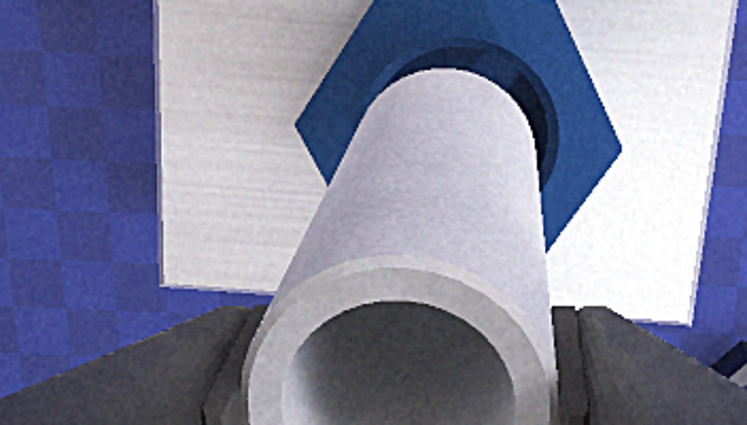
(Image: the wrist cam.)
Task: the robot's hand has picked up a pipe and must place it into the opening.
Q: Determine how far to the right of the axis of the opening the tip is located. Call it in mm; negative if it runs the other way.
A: -1.3
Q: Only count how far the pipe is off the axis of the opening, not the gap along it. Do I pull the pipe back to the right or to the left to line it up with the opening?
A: right
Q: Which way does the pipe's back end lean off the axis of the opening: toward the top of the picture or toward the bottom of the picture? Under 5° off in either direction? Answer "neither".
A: neither
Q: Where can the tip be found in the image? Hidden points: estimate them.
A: (445, 158)
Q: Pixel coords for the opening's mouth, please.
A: (459, 137)
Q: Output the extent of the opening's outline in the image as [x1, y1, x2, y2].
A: [370, 49, 547, 221]
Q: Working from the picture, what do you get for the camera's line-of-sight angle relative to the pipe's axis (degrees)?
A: 15
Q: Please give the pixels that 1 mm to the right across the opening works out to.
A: 7.3
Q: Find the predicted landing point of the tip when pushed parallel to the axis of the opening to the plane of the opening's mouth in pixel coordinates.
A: (449, 136)
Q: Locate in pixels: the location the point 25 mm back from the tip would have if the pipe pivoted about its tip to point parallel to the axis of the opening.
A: (433, 220)
